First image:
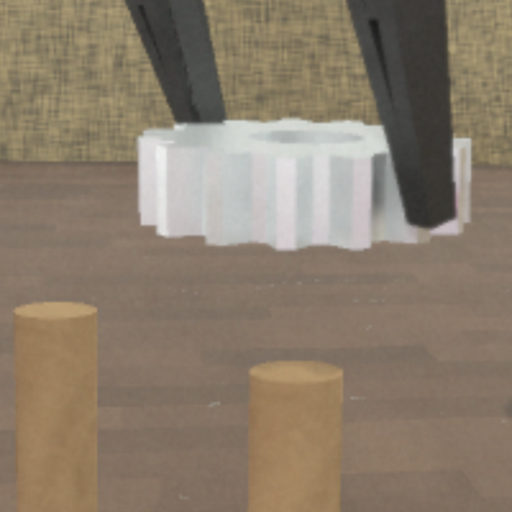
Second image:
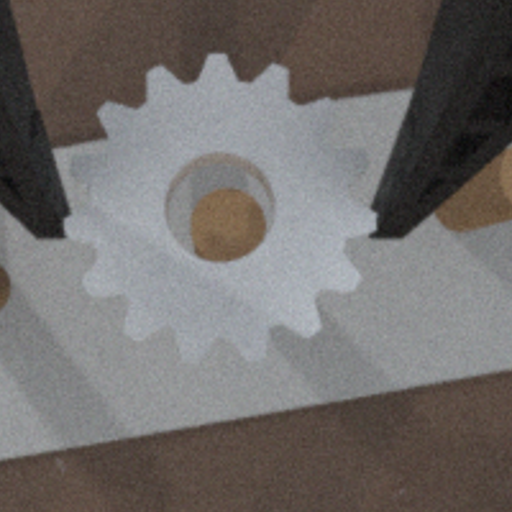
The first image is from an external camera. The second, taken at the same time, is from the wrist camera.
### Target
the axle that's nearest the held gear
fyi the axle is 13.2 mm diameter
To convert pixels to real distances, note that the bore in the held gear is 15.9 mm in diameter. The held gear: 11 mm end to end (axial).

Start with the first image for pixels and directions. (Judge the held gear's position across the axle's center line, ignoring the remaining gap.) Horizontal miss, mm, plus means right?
0.9 mm

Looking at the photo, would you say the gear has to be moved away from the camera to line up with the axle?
Yes

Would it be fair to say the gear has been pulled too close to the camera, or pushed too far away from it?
pulled

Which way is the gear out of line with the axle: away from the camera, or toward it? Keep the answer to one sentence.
It is out of line toward the camera.
